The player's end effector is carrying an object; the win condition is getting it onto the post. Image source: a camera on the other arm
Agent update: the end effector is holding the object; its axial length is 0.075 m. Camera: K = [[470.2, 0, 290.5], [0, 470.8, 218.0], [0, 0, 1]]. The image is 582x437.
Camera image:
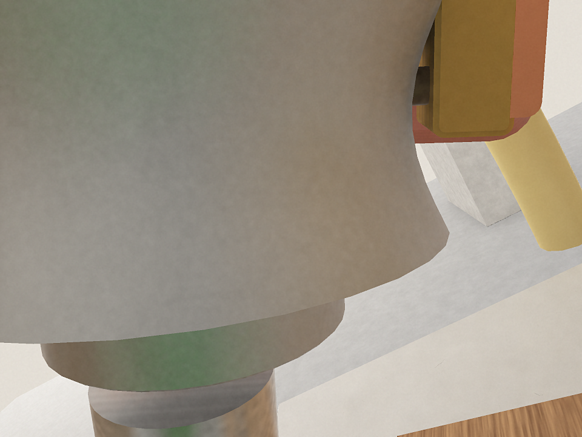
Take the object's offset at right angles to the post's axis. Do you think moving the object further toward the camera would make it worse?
Yes
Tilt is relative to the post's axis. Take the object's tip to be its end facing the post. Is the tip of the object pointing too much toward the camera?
Yes
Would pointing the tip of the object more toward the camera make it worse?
Yes
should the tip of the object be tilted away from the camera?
yes
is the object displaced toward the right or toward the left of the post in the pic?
toward the right
